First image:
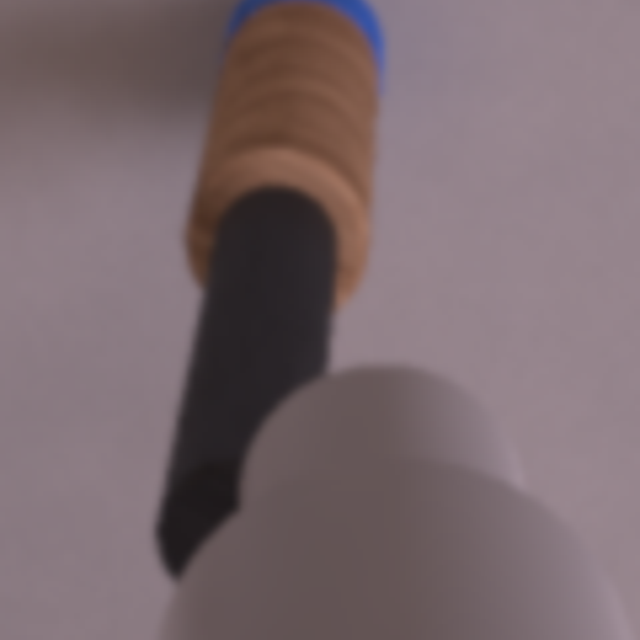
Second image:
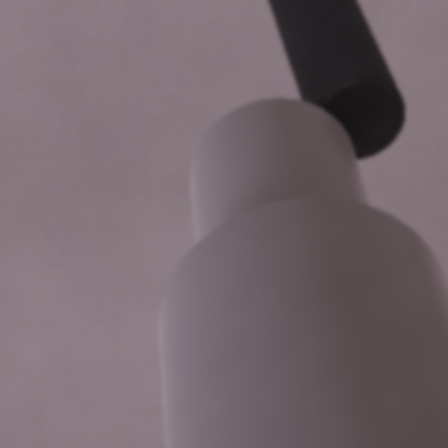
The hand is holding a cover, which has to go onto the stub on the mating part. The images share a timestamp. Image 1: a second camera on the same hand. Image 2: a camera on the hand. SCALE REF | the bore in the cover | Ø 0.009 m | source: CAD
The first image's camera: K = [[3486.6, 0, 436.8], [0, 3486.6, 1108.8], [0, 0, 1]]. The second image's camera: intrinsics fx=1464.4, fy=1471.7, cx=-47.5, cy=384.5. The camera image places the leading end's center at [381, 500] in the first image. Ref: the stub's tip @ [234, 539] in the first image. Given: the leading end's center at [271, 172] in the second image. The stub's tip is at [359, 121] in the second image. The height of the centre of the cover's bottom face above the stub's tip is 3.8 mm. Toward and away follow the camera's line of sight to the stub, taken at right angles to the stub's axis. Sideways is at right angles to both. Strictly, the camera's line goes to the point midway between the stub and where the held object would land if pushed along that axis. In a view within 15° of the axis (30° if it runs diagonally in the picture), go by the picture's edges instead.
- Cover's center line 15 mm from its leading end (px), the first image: [389, 610]
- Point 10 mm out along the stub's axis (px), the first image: [224, 609]
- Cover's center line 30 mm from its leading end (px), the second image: [310, 365]
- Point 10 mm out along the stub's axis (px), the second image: [380, 174]
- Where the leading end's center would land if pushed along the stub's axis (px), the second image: [266, 152]
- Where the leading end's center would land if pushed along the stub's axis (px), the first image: [382, 475]
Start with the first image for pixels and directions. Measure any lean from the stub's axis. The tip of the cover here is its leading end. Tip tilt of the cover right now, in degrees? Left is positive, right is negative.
+2°
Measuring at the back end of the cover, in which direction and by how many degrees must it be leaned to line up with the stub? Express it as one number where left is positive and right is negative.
+2°
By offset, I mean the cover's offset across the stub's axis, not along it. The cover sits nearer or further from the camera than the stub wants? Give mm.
Nearer, 4.3 mm.
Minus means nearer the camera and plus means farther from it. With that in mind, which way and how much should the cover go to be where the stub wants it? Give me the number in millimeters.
+4.3 mm
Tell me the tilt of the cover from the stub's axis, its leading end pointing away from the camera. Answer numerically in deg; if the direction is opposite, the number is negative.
0
